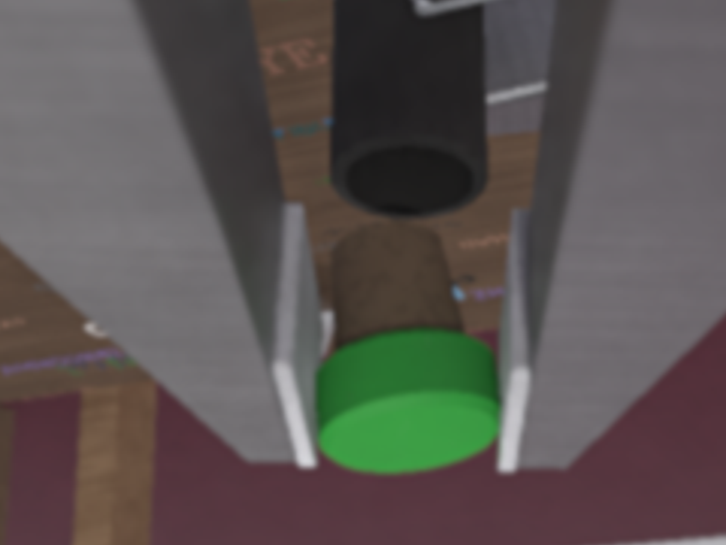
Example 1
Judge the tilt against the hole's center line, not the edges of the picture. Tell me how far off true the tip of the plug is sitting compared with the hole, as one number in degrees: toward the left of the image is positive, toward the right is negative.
7.3°
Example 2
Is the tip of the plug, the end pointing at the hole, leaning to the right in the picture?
No
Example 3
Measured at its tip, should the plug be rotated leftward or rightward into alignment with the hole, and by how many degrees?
Rightward, 7.3°
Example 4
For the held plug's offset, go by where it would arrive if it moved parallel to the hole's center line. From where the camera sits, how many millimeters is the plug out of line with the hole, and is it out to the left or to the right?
2.6 mm, to the left
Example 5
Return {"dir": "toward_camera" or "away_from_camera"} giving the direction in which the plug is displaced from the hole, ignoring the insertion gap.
{"dir": "away_from_camera"}
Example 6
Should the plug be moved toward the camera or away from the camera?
toward the camera
